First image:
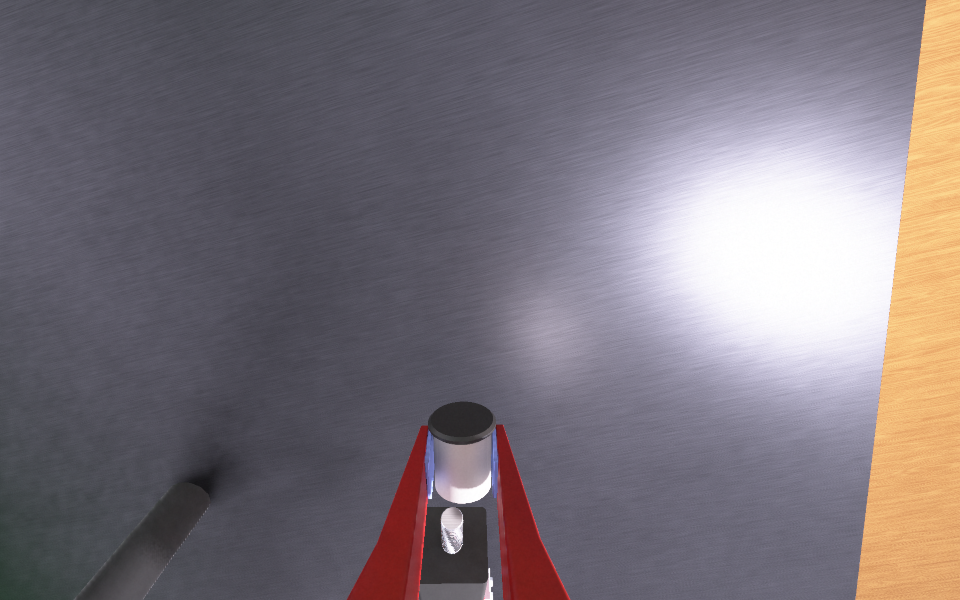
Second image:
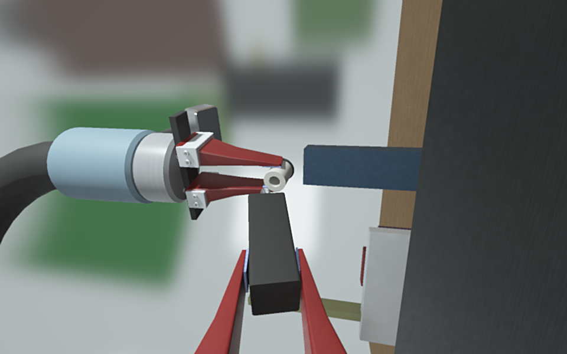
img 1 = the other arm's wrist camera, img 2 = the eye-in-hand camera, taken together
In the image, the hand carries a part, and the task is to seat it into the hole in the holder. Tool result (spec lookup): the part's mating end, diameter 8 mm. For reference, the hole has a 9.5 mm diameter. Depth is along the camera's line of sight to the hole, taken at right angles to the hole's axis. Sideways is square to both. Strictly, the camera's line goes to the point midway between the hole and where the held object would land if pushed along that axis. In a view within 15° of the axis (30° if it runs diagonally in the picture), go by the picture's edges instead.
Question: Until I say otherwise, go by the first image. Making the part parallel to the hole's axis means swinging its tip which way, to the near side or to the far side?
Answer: far side

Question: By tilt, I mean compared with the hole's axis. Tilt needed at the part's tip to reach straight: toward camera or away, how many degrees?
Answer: Away, 23°

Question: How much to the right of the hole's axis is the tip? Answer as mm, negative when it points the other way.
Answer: -4.1

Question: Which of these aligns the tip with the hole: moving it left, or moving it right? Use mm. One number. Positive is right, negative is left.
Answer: +4.1

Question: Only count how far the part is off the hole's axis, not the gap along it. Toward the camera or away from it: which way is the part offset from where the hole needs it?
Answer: Toward

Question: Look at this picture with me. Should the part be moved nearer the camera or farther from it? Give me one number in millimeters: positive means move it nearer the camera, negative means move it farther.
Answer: -4.0 mm

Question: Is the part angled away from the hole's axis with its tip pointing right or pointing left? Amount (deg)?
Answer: right, 1°

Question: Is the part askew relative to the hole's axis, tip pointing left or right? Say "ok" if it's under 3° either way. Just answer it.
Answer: ok
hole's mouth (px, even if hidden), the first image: [463, 482]
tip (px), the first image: [451, 518]
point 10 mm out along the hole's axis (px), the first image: [463, 505]
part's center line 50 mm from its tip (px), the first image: [452, 568]
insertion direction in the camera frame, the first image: [0.00, -0.95, -0.30]
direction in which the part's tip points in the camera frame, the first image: [0.04, -0.77, -0.64]
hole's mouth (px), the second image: [274, 181]
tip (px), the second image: [265, 191]
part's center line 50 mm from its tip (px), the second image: [269, 234]
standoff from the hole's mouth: 11.5 mm
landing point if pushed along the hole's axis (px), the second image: [270, 185]
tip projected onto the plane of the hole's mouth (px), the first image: [451, 491]

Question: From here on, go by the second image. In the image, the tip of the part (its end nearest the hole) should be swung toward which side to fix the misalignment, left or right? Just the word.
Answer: right

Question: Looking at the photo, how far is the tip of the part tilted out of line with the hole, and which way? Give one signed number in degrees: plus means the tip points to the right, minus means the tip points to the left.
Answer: -20°
